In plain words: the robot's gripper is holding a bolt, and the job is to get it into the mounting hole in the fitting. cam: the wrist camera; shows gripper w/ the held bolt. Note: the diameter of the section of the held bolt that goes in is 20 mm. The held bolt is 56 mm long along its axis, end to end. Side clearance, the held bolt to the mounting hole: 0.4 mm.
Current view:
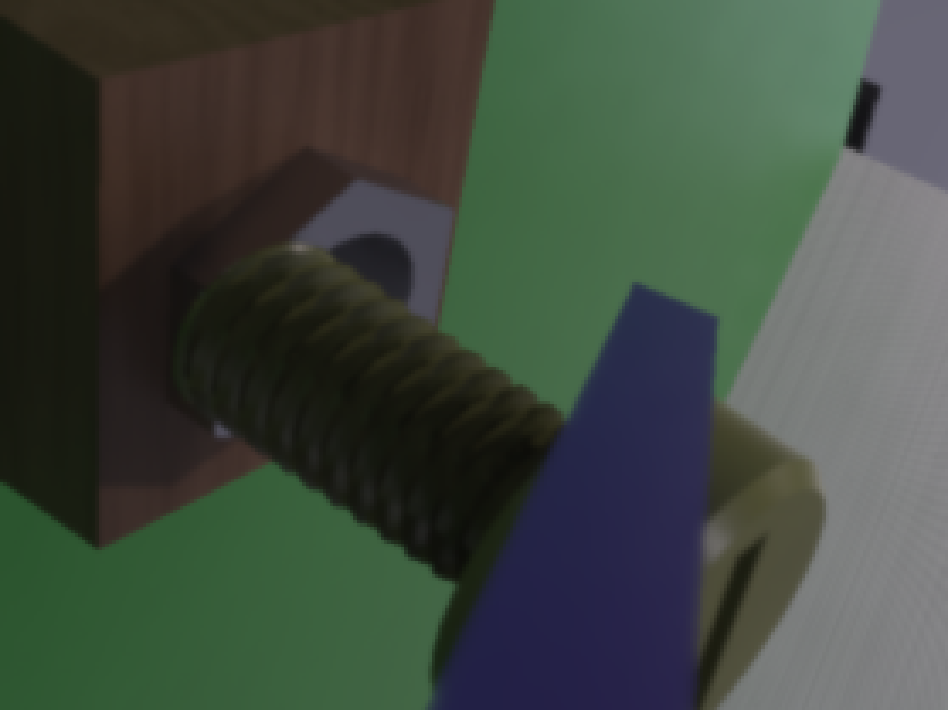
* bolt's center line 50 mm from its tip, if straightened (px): x=665, y=601
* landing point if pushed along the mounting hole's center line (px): x=243, y=317
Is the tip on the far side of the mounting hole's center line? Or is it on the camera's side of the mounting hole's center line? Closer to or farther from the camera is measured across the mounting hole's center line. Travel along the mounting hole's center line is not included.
camera's side
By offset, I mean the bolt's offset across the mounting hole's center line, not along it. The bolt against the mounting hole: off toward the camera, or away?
toward the camera
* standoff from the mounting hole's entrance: 1.5 mm
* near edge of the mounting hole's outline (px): x=291, y=283
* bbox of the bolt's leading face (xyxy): [174, 244, 329, 402]
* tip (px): x=255, y=324
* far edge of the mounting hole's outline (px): x=382, y=348
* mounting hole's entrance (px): x=340, y=317
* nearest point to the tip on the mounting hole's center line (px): x=351, y=324
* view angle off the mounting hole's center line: 58°
